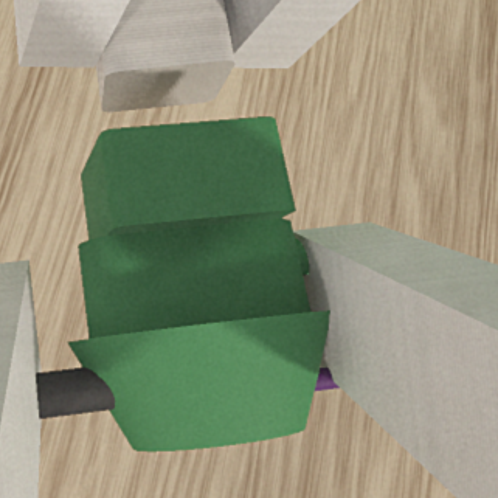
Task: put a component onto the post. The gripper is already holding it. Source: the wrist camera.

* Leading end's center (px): [169, 148]
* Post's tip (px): [163, 88]
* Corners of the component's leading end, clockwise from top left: [100, 128], [279, 114], [223, 163], [78, 176]
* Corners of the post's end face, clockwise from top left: [105, 72], [238, 59], [213, 101], [100, 113]
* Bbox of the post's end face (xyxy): [100, 59, 238, 113]
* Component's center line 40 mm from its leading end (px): [214, 414]
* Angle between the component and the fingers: 71°
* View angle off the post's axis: 71°
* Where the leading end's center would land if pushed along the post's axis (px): [159, 79]
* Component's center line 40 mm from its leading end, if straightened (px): [209, 413]
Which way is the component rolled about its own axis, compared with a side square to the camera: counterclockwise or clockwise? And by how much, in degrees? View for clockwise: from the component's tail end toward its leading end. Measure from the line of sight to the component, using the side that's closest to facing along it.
Clockwise, 16°
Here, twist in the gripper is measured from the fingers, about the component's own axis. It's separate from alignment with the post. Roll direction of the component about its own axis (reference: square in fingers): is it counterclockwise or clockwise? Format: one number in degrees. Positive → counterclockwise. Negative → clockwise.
-7
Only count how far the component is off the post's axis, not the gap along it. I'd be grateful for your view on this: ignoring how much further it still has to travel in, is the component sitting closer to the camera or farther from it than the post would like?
closer
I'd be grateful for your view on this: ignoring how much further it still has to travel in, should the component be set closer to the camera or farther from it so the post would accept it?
farther
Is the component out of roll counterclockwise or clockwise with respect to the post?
Clockwise
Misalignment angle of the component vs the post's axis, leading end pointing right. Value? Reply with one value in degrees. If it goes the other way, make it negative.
-1
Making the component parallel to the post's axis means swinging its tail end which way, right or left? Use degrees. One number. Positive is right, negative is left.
-1
